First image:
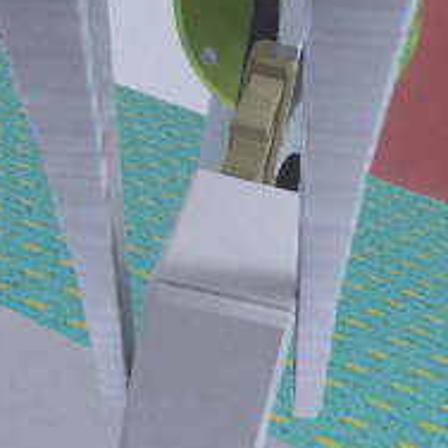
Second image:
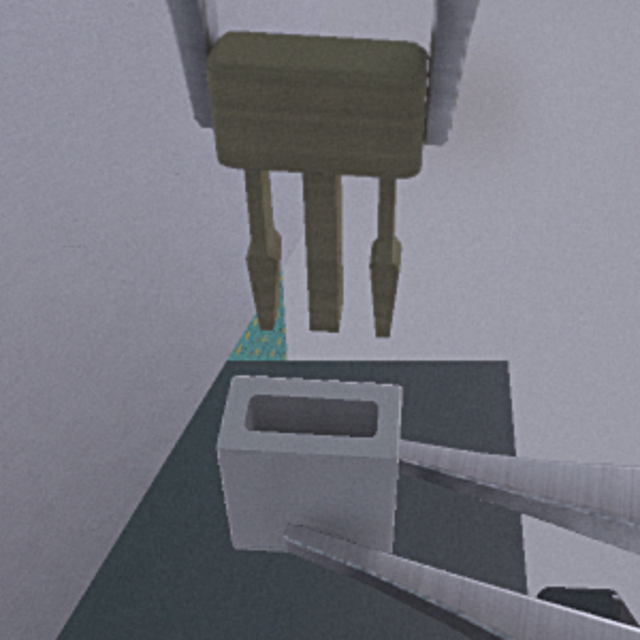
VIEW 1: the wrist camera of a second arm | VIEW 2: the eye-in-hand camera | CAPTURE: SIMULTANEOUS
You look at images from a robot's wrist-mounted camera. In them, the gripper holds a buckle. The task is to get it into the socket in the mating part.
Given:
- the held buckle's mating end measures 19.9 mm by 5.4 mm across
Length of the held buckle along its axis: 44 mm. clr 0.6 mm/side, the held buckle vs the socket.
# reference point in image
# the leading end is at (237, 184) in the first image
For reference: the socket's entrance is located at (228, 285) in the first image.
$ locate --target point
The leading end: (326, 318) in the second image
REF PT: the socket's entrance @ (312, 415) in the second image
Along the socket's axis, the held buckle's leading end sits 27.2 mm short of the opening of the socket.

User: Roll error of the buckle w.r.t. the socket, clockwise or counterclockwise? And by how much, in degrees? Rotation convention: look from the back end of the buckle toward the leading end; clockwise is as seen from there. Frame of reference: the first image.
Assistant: clockwise, 0.8°
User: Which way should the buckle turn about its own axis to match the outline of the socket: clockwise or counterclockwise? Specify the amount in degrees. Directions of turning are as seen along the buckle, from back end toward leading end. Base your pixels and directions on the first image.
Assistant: counterclockwise, 0.8°
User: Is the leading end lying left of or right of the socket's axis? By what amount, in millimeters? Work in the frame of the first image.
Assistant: left, 2.1 mm
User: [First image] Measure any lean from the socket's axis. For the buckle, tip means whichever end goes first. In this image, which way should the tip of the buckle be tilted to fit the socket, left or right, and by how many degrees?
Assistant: Right, 1.7 degrees
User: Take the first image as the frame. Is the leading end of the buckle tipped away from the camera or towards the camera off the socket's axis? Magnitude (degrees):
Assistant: towards, 0.5°
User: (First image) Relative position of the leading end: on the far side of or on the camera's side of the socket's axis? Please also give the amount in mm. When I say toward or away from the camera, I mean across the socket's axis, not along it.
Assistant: camera's side, 2.9 mm
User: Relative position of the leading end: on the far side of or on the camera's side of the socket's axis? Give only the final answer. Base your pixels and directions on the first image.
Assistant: camera's side
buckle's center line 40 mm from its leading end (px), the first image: (263, 112)
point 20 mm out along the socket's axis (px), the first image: (242, 224)
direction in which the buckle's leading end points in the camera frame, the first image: [-0.04, 0.50, -0.87]
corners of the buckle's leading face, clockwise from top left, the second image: (266, 299), (392, 307), (389, 338), (259, 330)
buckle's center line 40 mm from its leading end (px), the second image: (319, 83)
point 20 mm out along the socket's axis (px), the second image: (309, 338)
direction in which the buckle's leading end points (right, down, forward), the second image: [-0.04, 0.80, 0.60]
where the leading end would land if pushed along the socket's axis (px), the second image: (329, 427)
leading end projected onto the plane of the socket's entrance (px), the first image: (217, 260)
